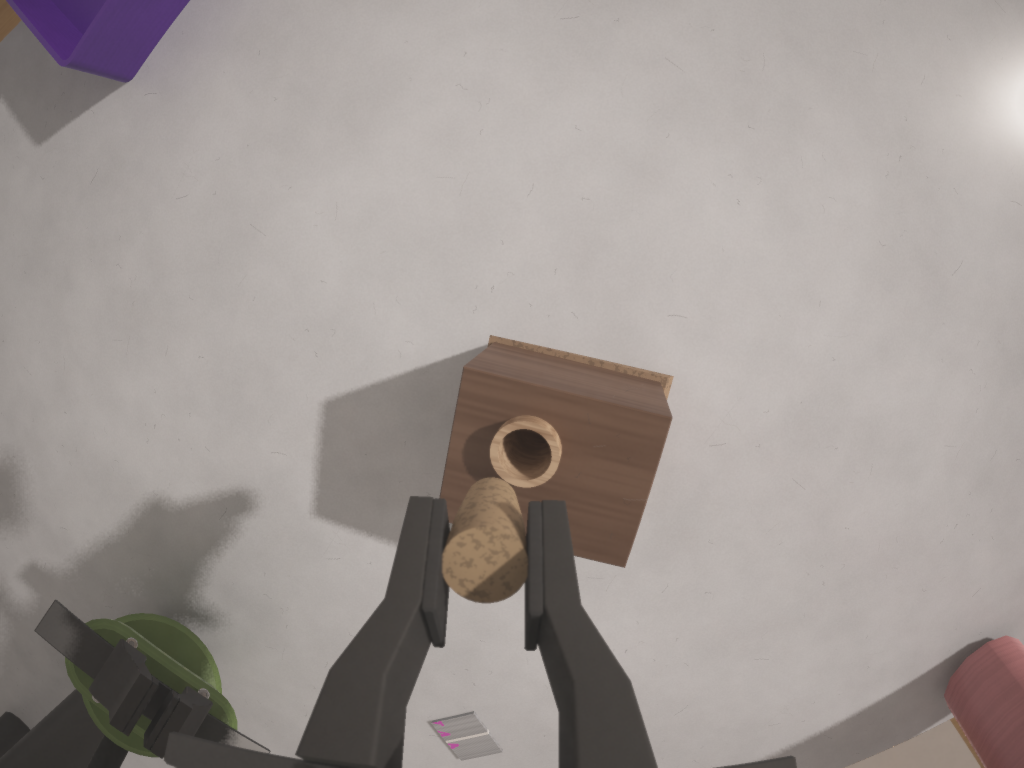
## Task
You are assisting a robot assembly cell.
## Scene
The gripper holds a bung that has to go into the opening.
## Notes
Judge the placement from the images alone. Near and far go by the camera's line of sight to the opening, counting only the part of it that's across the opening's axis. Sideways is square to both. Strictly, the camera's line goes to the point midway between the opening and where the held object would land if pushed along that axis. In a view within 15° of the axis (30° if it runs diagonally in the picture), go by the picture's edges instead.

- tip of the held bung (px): (491, 501)
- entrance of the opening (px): (524, 455)
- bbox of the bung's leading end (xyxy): [466, 477, 516, 523]
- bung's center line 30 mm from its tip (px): (485, 560)
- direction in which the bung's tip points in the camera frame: [0.00, -0.17, 0.99]
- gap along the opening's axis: 30 mm
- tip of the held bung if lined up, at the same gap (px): (505, 498)
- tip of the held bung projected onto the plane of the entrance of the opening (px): (513, 457)
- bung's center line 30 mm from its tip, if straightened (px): (459, 566)

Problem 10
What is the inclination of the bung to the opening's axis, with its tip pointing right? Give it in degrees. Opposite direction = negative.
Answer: -7

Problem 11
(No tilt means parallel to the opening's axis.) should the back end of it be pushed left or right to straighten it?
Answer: left

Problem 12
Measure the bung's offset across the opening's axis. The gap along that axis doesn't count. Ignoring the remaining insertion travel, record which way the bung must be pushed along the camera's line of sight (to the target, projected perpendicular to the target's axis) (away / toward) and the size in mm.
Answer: Toward, 2 mm

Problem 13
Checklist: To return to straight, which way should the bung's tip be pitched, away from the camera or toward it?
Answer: The tip should be pitched 7° toward the camera.

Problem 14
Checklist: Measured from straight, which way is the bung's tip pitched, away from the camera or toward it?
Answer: The tip is pitched 7° away from the camera.

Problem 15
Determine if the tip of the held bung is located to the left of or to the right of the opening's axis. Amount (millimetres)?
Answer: left, 3 mm
